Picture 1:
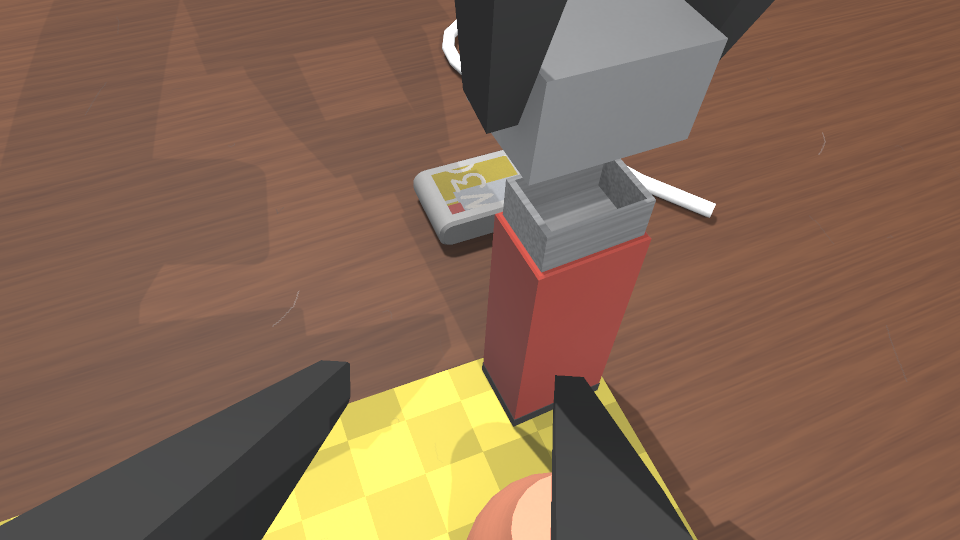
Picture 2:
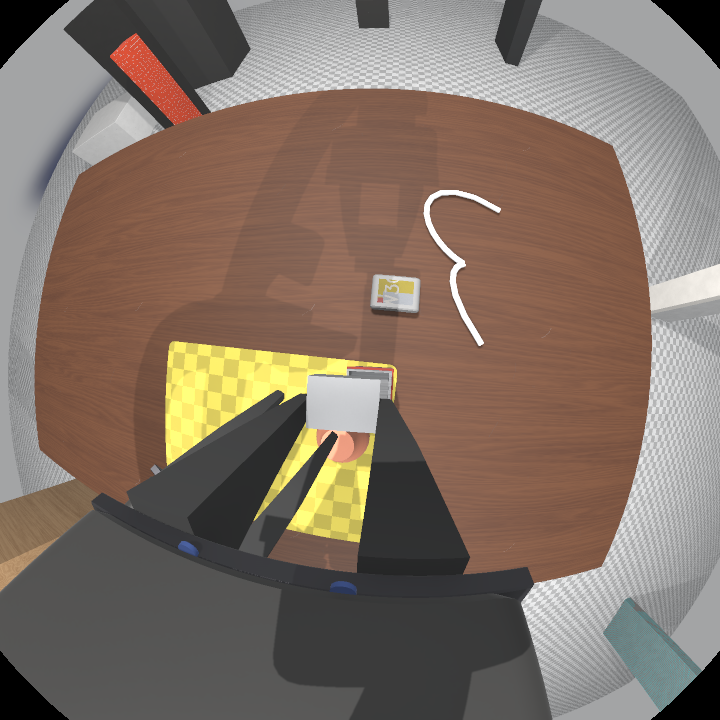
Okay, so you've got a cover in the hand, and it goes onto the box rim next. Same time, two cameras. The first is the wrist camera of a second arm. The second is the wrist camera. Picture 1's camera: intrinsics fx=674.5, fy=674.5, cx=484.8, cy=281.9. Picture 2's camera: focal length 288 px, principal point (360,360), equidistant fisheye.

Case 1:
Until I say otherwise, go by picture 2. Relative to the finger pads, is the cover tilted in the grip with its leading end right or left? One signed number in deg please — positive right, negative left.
-2
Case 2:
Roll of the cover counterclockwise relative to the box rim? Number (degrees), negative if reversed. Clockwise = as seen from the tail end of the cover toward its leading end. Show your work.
Across its leading end, its midline runs from (316,396) to (378,400)
Matched to the box rim, that would run from (316,396) to (378,400)
So it's rolled about 0°
So: 0
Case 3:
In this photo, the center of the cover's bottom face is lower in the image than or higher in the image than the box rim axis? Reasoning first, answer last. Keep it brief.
Leading end at (347,398), box rim at (368,385)
Gap along the axis ≈ 30.3 mm
Pushed straight on, it lands at (352,393)
Its miss has a component of 8.2 px toward the bottom of the picture
Scale that way ≈ 1.43 px/mm
Offset = 8.2 / 1.43 = 5.7 mm
So: lower
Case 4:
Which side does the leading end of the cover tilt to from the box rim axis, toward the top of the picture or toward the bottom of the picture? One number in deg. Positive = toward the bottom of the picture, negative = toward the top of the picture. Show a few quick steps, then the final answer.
Leading end at (347,398)
20 mm back along its center line: (343,403)
If it were straight, that would be at (341,403)
The difference has a component of 0.5 px toward the bottom of the picture
At about 1.89 px/mm, that's 0.5 / 1.89 = 0.3 mm
Its tail end leans asin(0.3 / 20) = 1° that way, so its leading end points toward the top of the picture
So: -1
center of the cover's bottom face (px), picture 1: (575,119)
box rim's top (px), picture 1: (580,189)
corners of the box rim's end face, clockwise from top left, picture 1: (505,178), (610,146), (656,199), (547,237)
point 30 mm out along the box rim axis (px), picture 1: (601,91)
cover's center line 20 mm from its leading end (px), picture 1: (595,33)
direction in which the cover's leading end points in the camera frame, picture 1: [-0.08, 0.61, 0.79]
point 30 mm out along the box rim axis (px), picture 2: (365,389)
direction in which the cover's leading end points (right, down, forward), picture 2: [0.06, 0.01, 1.00]
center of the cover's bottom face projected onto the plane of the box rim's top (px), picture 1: (557,218)
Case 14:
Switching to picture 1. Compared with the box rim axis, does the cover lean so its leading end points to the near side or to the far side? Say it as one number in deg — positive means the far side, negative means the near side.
-1
